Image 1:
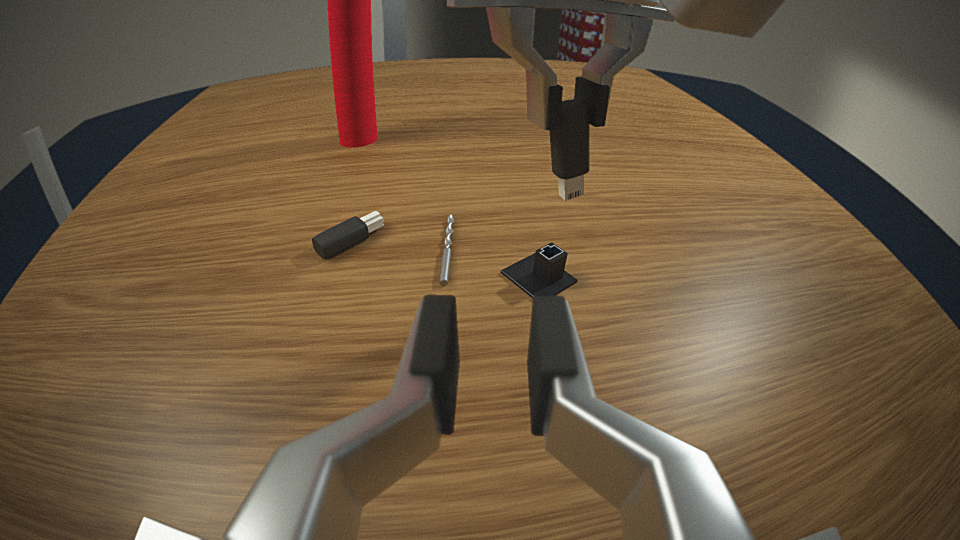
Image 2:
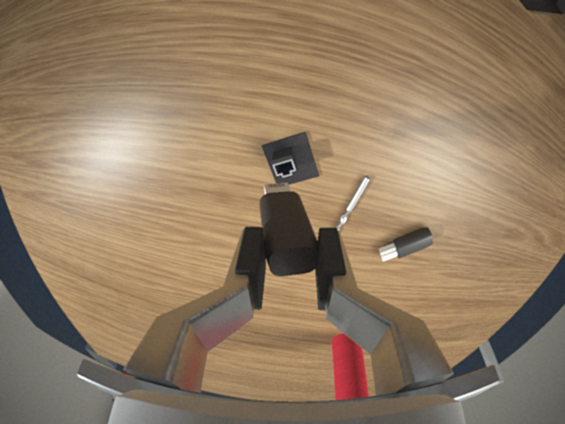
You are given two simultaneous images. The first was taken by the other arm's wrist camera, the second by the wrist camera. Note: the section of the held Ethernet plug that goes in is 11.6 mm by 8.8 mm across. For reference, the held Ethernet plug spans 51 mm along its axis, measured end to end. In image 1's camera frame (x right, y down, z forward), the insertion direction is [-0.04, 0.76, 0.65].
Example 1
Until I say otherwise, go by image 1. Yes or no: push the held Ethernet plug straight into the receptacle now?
No. Swing the held Ethernet plug's rear end 9 deg to the right and 5 deg away from the viewer, pivoting on its tip. Twist it 18 deg anticlockwise, as seen from its rear end. Shift the held Ethernet plug 5.3 mm to the left and 3.8 mm away from the viewer. Then slide it straight in.
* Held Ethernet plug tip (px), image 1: (571, 195)
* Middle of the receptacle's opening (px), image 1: (551, 252)
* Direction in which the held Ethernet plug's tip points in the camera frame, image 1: [0.15, 0.72, 0.68]
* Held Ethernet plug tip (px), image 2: (276, 189)
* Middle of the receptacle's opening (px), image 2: (284, 167)
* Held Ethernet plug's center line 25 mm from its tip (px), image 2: (283, 217)
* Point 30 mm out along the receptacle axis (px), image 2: (281, 188)
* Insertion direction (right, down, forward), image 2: [0.05, -0.54, 0.84]
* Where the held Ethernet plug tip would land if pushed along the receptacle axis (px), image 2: (280, 159)
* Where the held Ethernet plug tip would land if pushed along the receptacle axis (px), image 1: (559, 257)
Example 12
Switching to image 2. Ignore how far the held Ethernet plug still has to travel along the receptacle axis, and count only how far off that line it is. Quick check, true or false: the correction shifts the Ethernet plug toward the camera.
False
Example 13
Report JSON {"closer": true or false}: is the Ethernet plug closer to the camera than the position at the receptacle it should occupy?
{"closer": true}
